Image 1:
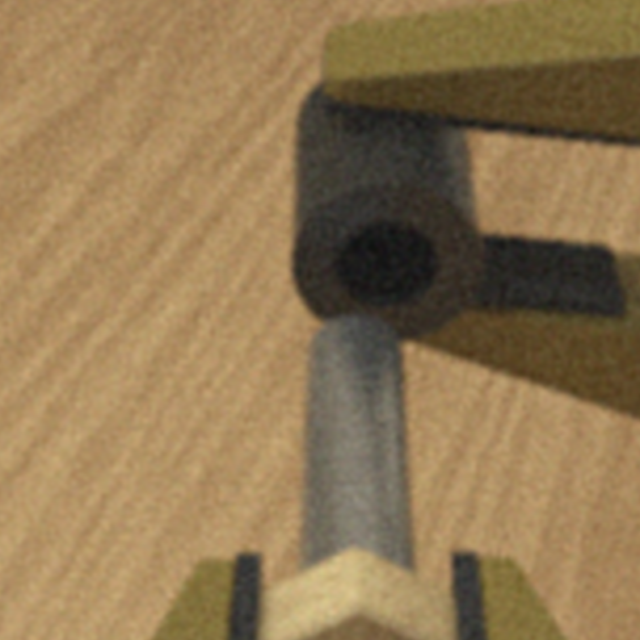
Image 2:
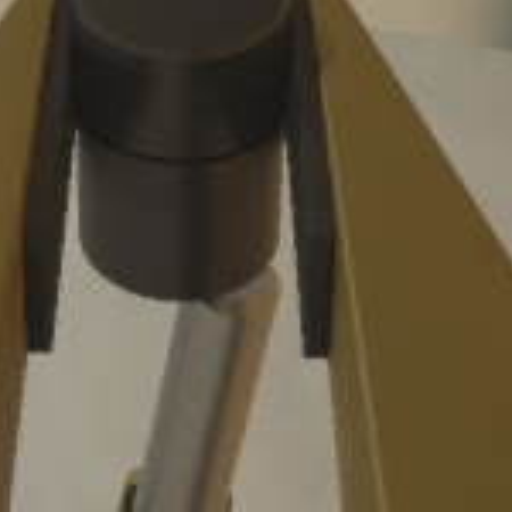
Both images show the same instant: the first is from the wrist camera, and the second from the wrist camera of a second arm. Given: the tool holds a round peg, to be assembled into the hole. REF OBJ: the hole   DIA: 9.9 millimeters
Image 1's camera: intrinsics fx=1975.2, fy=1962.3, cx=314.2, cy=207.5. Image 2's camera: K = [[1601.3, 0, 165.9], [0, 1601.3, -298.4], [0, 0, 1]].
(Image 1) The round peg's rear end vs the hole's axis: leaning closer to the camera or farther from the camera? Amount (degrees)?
9° closer
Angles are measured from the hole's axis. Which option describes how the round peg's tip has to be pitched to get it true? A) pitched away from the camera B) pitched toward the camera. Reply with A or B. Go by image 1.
B
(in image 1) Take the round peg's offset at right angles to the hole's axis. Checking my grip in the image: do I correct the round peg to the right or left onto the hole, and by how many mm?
Right, 3 mm
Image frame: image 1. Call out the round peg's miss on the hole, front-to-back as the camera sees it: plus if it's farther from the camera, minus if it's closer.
+5 mm
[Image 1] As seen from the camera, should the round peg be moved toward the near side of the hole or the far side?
near
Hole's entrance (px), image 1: x=387, y=265
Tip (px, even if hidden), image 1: x=354, y=354
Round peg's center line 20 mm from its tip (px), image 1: x=355, y=463
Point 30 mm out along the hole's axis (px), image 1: x=396, y=466
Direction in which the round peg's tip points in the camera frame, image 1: [0.01, -0.39, 0.92]
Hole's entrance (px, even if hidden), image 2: x=179, y=227
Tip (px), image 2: x=235, y=271
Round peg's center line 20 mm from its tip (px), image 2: x=200, y=419
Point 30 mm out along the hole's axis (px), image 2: x=176, y=464
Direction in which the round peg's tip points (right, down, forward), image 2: [0.16, -0.89, -0.42]
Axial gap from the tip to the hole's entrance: 7 mm
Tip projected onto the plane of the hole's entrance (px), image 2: x=237, y=209
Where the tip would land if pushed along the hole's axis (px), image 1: x=353, y=308
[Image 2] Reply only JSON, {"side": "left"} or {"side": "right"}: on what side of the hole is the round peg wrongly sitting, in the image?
{"side": "right"}
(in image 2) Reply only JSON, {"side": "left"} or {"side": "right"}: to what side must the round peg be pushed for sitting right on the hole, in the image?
{"side": "left"}
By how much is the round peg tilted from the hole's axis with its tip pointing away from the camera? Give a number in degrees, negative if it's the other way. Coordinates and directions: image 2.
-1
